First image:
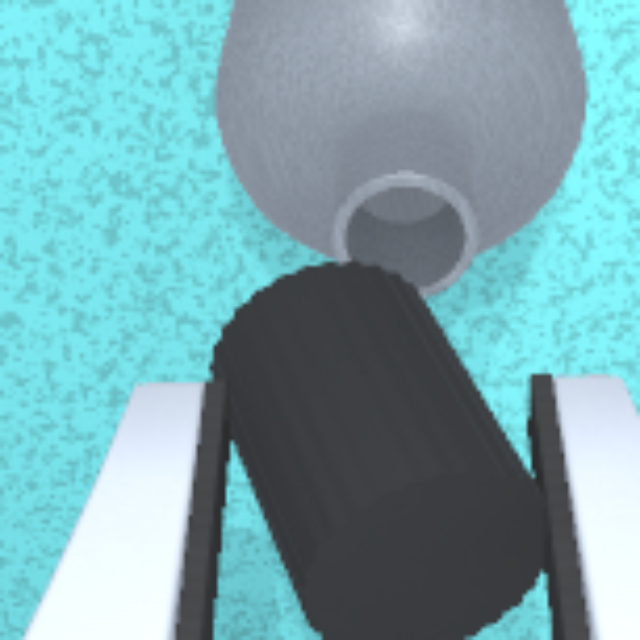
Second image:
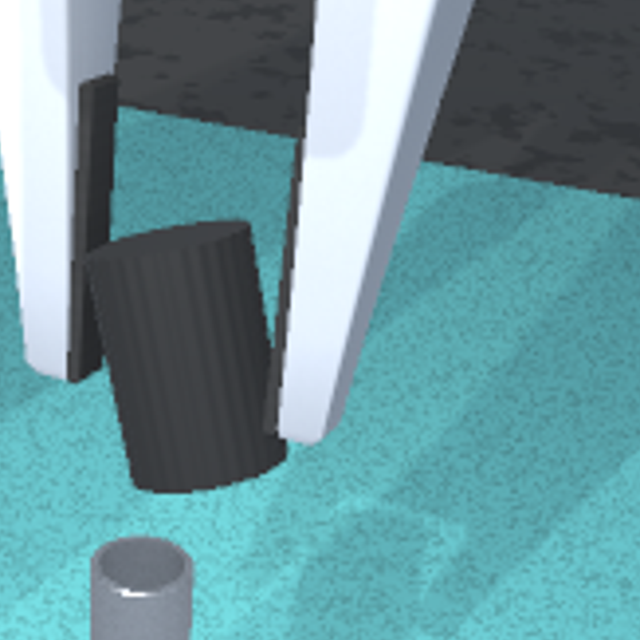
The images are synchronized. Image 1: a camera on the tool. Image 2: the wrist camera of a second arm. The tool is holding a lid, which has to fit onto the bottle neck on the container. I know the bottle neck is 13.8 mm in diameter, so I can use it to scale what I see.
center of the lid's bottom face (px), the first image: (322, 353)
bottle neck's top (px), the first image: (405, 239)
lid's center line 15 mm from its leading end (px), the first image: (376, 461)
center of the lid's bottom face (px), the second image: (210, 467)
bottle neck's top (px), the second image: (142, 563)
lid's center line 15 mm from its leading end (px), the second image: (187, 348)
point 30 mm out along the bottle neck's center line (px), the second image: (146, 355)
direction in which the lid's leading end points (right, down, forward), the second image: [0.18, 0.89, 0.42]
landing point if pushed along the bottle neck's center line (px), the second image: (204, 564)
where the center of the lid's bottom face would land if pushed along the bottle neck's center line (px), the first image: (327, 274)
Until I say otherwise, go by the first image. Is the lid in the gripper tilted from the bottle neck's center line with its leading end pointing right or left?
left
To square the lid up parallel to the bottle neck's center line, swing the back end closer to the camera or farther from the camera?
closer
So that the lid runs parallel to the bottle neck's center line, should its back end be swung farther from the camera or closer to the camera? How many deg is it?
8° closer
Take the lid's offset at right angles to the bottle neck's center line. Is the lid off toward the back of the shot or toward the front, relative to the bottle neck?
Toward the back
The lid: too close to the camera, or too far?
Too far
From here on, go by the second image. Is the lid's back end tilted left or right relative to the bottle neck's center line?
left
